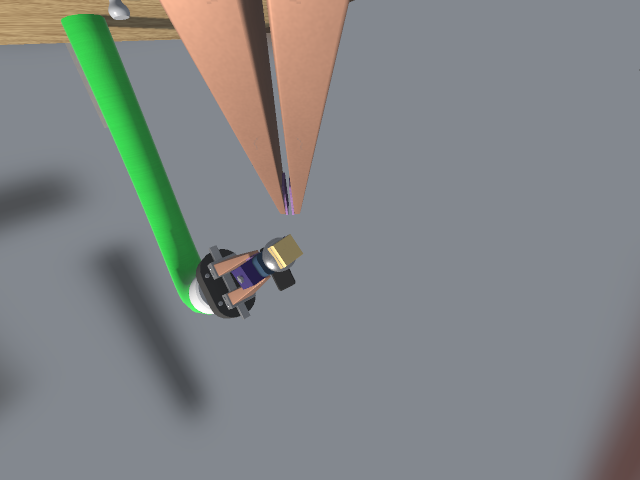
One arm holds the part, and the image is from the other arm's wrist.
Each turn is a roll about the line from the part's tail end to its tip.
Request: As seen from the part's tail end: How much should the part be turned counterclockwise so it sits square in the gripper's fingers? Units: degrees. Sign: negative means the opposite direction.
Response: +8.6

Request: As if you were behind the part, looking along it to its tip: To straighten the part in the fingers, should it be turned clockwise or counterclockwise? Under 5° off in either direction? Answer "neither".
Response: Counterclockwise
